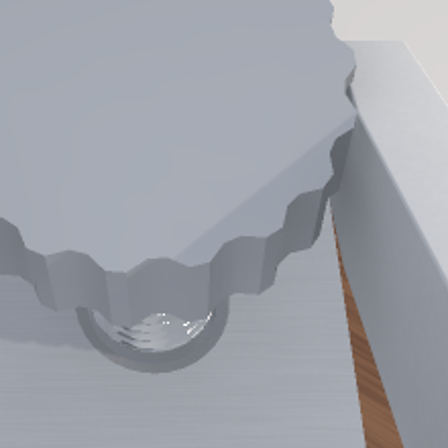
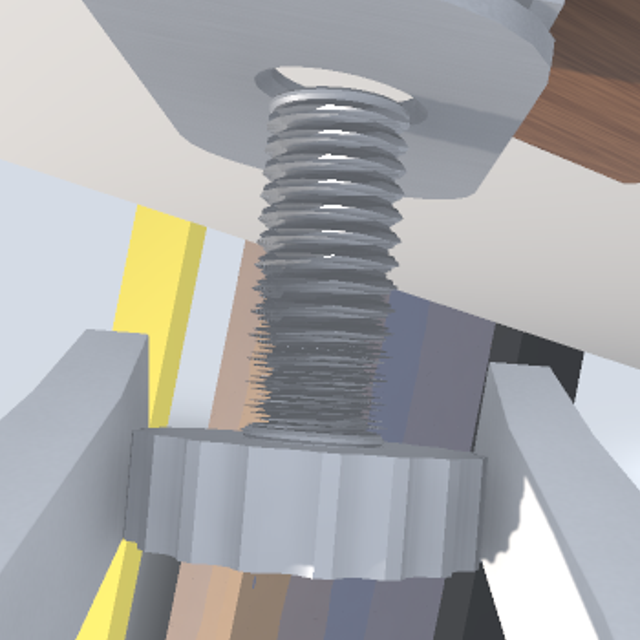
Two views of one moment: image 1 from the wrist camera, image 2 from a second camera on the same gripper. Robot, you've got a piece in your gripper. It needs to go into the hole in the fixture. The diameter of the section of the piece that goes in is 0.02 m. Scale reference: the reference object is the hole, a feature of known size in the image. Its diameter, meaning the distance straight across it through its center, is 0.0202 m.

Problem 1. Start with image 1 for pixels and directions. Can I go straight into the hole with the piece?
No. Swing the piece's back end 6° right and 3° farther from the camera, pivoting on its leading end. Then guide it straight in.
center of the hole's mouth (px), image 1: (152, 298)
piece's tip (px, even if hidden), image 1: (153, 294)
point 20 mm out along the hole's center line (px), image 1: (165, 236)
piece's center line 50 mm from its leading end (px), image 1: (144, 120)
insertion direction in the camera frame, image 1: [-0.11, 0.61, 0.79]
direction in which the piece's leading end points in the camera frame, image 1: [0.00, 0.58, 0.81]
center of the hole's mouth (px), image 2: (341, 99)
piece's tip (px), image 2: (339, 107)
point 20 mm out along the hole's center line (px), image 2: (313, 242)
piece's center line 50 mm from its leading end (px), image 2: (310, 472)
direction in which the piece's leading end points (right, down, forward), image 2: [0.08, -1.00, 0.03]
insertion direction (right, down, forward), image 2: [0.19, -0.98, 0.01]
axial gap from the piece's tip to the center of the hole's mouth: 1 mm
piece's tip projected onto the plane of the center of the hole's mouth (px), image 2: (341, 99)
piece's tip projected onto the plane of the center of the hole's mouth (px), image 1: (152, 298)
